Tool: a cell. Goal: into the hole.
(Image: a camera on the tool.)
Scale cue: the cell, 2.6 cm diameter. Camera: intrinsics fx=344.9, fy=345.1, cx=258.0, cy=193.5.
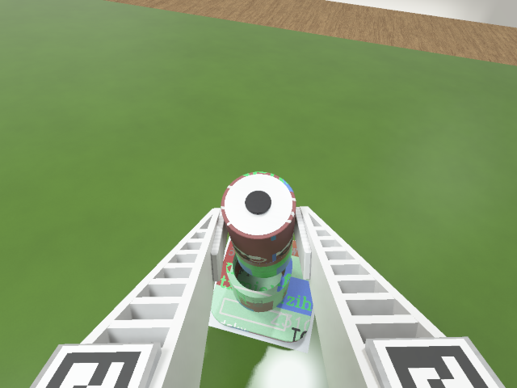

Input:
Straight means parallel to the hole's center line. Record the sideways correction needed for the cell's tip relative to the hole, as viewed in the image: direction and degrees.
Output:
Left, 2.3°
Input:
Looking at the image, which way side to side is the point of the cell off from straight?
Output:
Right
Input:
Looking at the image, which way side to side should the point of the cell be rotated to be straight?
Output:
Left
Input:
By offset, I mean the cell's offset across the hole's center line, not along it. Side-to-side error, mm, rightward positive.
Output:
2.5 mm
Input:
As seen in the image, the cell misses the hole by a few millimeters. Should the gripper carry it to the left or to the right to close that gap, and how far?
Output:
To the left, 2.5 mm
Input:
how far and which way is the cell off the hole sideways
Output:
2.5 mm right
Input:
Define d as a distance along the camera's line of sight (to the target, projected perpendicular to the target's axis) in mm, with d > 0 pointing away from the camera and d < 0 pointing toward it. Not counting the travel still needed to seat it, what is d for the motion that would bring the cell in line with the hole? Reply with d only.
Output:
-2.6
